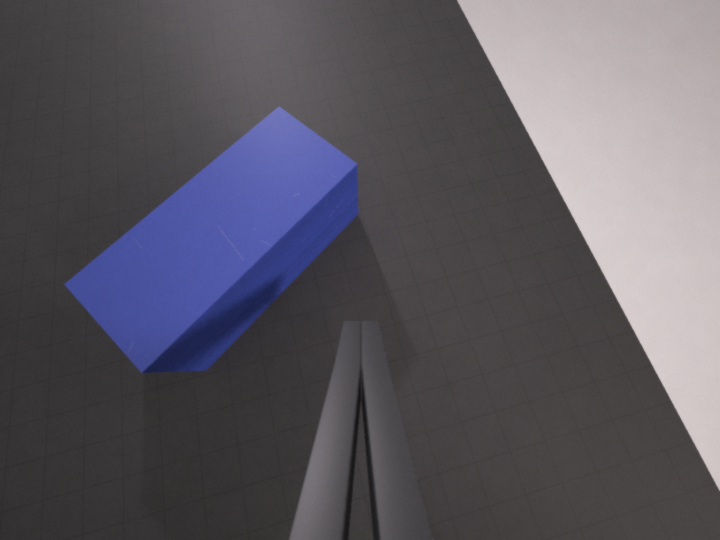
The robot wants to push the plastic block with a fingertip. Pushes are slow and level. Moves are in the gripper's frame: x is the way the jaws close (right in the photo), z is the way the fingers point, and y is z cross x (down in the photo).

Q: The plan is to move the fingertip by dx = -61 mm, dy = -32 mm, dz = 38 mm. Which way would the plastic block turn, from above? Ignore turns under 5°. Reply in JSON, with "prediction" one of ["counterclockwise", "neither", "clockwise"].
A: {"prediction": "neither"}

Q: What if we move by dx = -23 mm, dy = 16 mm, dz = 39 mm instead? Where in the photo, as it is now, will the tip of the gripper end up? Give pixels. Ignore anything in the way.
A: (319, 307)

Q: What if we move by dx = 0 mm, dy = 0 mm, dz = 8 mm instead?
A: (361, 325)

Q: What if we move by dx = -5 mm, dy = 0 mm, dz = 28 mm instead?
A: (349, 297)

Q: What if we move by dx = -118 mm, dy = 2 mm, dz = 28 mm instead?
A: (119, 300)
